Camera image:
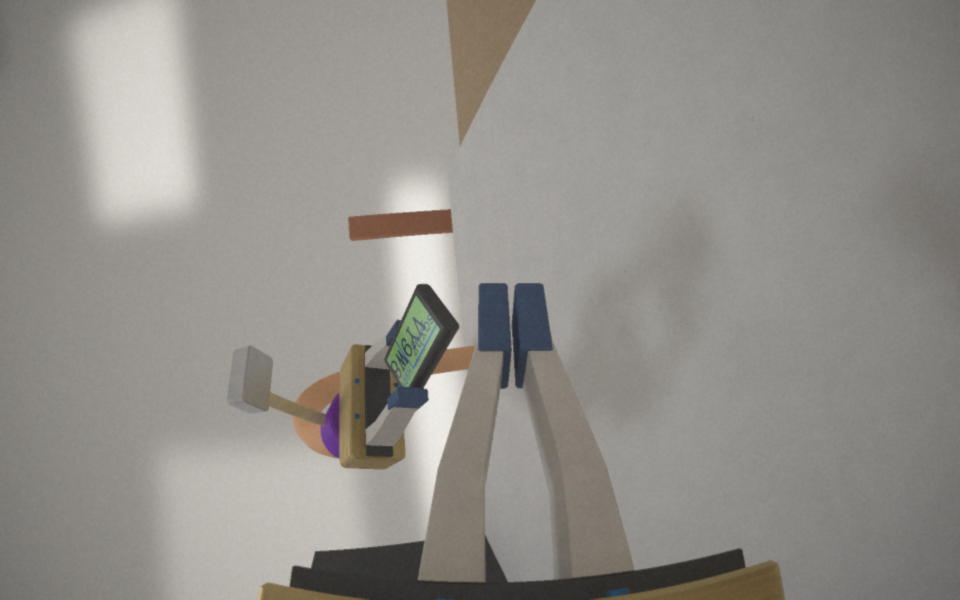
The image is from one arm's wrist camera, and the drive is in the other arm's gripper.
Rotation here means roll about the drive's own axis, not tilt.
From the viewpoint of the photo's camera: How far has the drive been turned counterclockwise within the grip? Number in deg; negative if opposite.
25
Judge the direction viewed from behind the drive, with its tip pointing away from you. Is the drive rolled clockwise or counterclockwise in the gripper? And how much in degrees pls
25° clockwise
